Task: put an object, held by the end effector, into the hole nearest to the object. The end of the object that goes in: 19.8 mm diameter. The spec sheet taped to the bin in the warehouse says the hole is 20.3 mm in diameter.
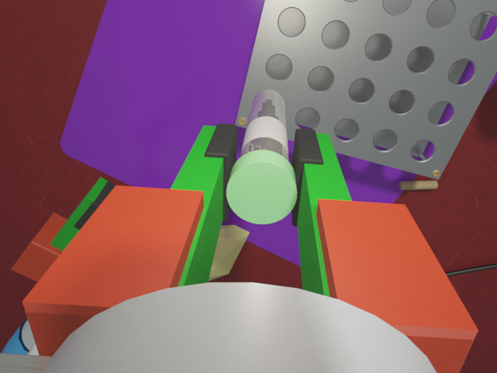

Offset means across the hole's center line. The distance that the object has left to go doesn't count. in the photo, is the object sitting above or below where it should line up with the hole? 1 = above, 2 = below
2
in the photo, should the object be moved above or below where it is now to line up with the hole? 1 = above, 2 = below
1
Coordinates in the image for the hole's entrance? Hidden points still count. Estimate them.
x=279, y=67
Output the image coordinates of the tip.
x=268, y=105
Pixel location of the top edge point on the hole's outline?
x=279, y=54
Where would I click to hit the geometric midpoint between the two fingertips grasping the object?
x=264, y=156
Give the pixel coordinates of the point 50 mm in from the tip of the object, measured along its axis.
x=266, y=133
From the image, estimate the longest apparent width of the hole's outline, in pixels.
25 px
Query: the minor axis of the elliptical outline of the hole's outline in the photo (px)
25 px
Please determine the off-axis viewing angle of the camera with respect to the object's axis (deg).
15.4°
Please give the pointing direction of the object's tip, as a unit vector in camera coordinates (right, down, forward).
[0.02, -0.42, 0.91]
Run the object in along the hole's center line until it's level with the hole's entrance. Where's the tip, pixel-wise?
x=272, y=75
